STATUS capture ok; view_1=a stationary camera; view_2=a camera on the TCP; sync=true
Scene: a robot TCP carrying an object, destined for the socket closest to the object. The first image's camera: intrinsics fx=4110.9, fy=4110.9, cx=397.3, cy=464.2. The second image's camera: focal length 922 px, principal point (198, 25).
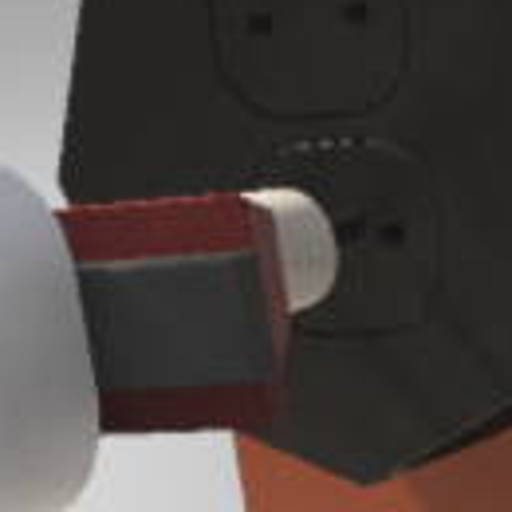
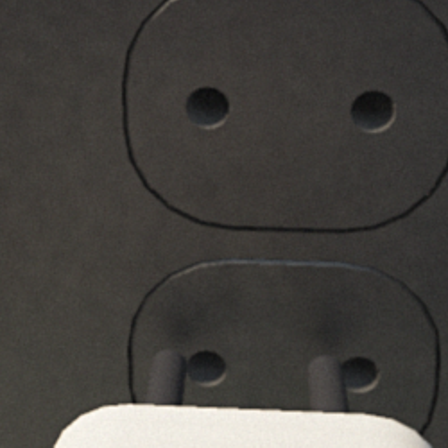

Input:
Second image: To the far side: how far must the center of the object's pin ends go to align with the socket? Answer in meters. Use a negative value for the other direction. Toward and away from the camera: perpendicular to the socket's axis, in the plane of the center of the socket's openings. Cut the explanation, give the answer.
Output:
0.002
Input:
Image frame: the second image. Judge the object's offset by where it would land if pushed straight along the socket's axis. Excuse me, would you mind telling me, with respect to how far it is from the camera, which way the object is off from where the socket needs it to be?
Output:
Too near the camera
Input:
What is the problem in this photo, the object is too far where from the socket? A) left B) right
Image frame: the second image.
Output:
A
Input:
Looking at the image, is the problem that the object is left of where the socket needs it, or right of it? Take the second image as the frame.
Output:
It's left of it.
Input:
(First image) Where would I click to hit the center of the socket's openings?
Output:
(343, 238)
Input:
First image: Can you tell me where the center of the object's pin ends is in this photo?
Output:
(310, 228)
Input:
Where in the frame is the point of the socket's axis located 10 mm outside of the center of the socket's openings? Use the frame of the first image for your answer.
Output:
(305, 250)
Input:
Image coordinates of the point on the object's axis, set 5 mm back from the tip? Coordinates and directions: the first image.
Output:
(291, 234)
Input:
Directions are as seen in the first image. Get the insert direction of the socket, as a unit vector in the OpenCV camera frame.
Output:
[0.58, -0.23, 0.78]
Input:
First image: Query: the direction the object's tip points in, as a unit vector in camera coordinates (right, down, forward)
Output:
[0.58, -0.23, 0.78]
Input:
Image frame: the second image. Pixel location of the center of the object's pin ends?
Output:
(247, 365)
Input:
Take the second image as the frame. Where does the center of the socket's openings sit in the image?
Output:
(282, 371)
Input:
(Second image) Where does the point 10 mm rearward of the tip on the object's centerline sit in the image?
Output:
(246, 420)
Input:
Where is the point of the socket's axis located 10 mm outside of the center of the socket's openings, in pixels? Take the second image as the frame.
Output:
(284, 425)
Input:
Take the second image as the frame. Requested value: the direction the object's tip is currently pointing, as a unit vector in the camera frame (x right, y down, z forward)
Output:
[0.06, -0.26, 0.96]
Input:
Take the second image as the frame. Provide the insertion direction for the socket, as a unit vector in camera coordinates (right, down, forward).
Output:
[0.06, -0.26, 0.96]
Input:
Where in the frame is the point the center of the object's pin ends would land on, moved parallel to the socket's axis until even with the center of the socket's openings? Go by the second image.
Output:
(247, 354)
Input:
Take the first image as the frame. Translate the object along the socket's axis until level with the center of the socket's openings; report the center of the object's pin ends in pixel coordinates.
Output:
(318, 225)
